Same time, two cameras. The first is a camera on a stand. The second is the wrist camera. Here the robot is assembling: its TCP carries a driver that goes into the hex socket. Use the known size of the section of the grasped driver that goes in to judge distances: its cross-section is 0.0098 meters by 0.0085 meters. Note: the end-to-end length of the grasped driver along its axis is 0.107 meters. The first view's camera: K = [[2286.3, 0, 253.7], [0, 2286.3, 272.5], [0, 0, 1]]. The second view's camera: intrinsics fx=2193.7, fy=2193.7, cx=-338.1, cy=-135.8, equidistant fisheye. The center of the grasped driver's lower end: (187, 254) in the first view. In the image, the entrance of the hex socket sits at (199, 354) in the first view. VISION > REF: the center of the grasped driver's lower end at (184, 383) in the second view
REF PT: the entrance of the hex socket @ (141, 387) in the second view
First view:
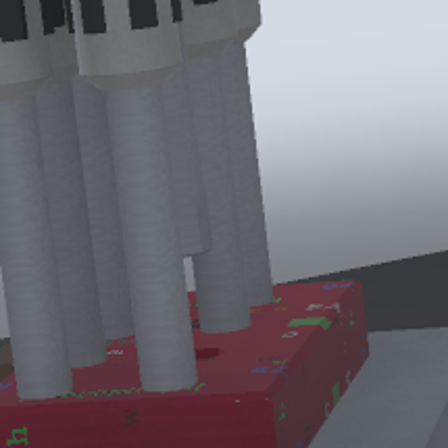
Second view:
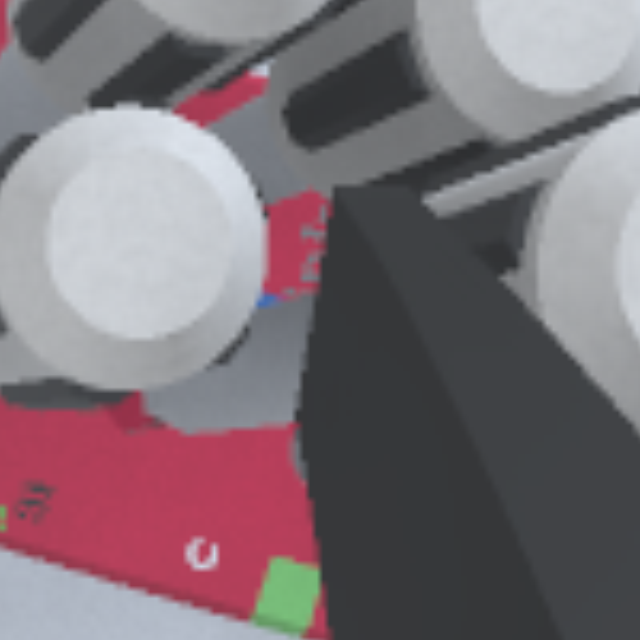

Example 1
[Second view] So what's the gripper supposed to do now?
Roll the driver 19 degrees clockwise, as seen from its back end. Then slide it straight in.
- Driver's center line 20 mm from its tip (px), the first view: (171, 145)
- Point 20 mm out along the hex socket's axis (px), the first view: (186, 247)
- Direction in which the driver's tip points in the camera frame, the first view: [0.14, 0.98, 0.17]
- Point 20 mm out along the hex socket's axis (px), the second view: (187, 382)
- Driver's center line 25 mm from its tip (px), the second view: (257, 368)
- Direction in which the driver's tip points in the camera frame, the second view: [-0.02, 0.28, 0.96]
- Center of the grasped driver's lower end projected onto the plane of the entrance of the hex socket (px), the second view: (142, 387)
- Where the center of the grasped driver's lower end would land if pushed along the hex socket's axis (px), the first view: (199, 354)
